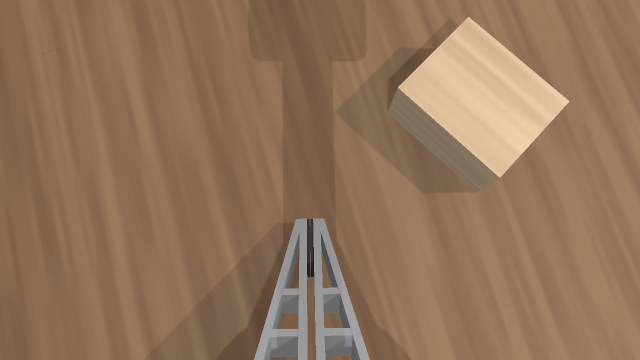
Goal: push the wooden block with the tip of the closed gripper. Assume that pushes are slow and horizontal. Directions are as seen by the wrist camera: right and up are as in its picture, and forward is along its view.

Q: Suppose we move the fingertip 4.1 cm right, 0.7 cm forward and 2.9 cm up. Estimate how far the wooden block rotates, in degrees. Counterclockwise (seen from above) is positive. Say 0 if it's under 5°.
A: 0
